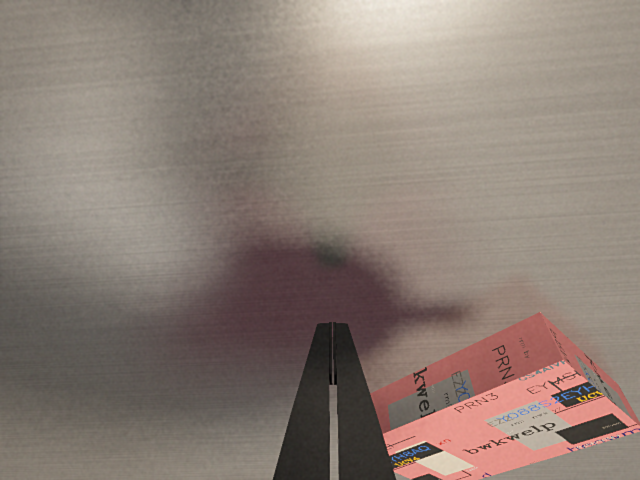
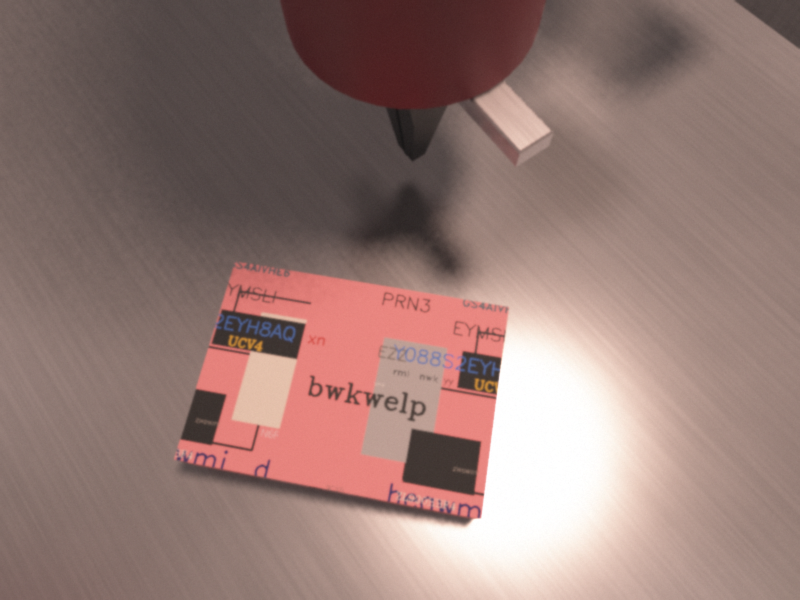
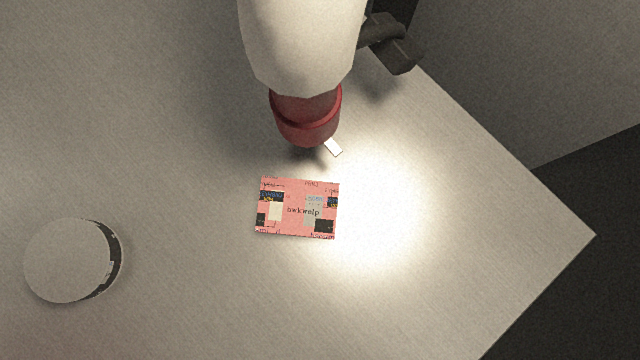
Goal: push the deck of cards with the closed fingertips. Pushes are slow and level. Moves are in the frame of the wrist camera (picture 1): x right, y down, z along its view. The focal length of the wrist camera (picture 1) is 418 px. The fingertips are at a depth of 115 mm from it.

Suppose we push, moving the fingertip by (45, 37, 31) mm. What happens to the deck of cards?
It slides along with almost no turn.
